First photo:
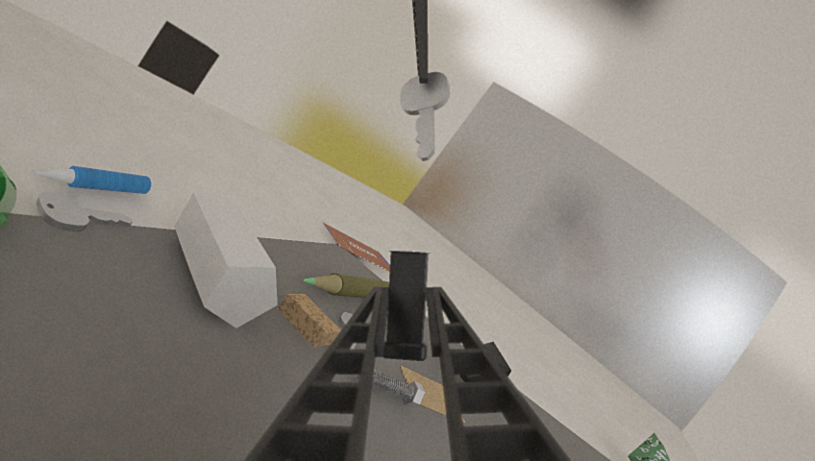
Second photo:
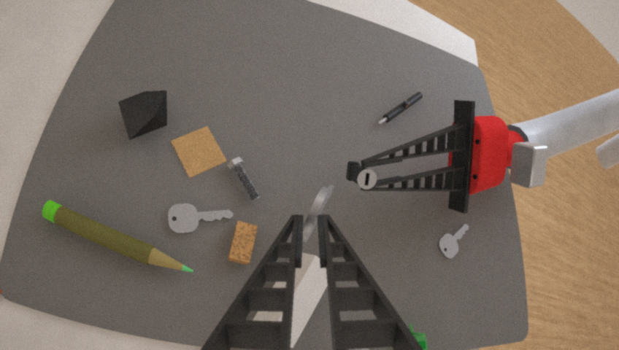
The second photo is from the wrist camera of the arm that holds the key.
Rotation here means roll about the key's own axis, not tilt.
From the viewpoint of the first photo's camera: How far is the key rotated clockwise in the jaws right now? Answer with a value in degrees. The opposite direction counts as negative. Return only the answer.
-22
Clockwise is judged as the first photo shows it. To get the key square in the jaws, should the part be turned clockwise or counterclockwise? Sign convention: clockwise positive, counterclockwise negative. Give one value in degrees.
22
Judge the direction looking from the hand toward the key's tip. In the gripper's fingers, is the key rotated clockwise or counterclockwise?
Clockwise
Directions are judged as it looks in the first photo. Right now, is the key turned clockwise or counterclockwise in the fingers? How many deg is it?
22 deg counterclockwise
